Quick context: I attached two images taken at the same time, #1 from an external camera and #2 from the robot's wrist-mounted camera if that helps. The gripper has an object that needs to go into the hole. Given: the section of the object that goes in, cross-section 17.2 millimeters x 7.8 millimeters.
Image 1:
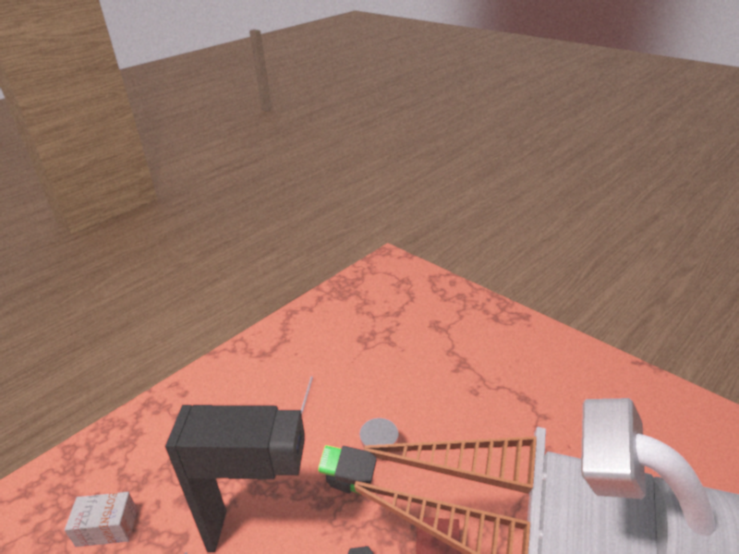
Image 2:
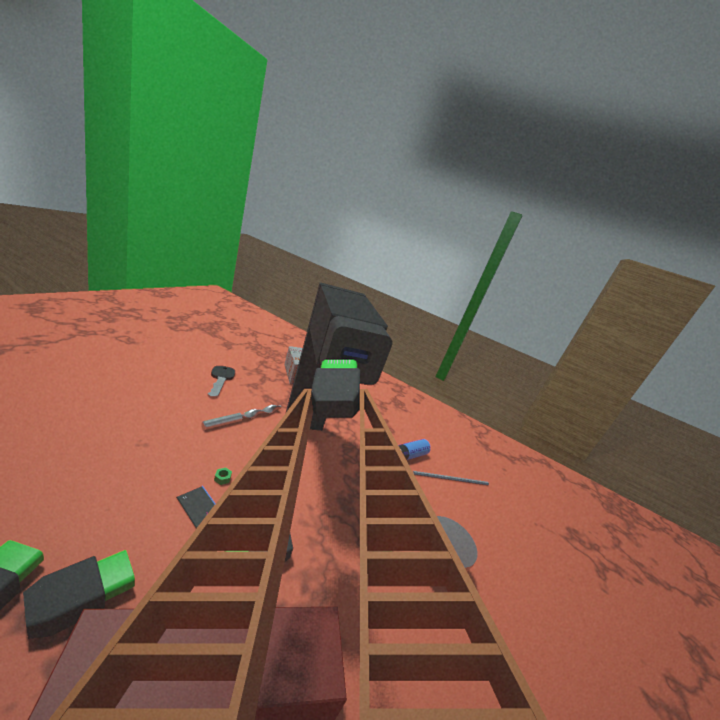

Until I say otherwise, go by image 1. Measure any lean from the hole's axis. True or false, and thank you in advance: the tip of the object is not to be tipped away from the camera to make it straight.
True
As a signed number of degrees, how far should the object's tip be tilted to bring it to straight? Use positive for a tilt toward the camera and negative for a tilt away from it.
+3°
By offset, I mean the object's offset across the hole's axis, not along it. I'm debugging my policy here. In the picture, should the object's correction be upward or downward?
Upward
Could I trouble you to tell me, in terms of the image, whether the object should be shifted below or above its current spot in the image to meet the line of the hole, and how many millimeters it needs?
Above, 9.8 mm
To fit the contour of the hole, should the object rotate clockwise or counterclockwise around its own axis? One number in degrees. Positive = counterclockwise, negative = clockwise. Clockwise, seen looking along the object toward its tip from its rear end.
-18
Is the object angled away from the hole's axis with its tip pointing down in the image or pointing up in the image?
up
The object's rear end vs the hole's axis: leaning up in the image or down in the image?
down
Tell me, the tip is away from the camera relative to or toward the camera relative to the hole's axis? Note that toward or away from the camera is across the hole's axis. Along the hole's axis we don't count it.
toward
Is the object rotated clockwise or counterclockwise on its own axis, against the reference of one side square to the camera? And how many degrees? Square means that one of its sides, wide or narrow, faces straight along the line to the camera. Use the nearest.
clockwise, 17°
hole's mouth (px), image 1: (299,442)
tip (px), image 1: (322,458)
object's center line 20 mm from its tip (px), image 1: (352,465)
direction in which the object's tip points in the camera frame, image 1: [-0.97, -0.17, 0.16]
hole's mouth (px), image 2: (356,355)
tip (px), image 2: (339,366)
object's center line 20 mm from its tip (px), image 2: (337,389)
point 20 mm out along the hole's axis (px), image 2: (363,373)
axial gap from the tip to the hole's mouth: 17.1 mm
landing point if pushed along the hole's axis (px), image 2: (334,351)
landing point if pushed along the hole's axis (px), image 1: (296,458)
